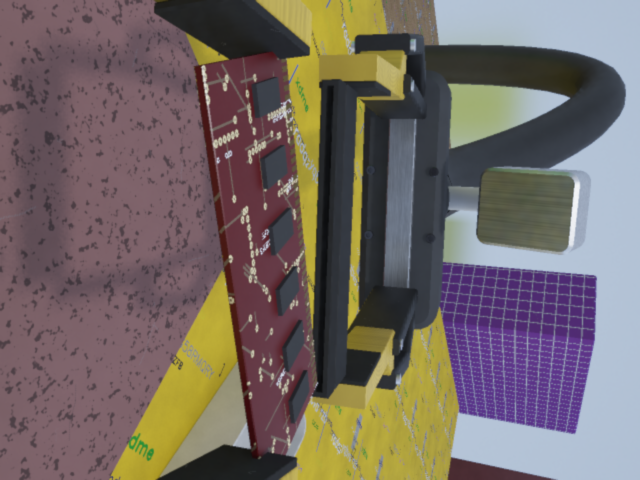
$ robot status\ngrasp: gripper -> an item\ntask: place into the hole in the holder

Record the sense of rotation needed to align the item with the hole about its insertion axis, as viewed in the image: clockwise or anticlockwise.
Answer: clockwise
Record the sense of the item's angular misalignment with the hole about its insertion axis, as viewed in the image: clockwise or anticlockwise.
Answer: anticlockwise
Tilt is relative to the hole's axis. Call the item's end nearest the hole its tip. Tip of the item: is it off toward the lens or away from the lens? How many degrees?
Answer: Toward the lens, 5°
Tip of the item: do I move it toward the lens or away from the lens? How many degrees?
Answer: Away from the lens, 5°
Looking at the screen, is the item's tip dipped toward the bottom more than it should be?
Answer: No
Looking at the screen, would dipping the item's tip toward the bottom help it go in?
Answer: Yes
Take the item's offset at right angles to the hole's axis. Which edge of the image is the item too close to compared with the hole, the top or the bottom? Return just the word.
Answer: top
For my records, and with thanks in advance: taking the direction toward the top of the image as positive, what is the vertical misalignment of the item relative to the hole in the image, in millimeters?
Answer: +4.0 mm
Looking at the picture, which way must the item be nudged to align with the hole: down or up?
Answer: Down
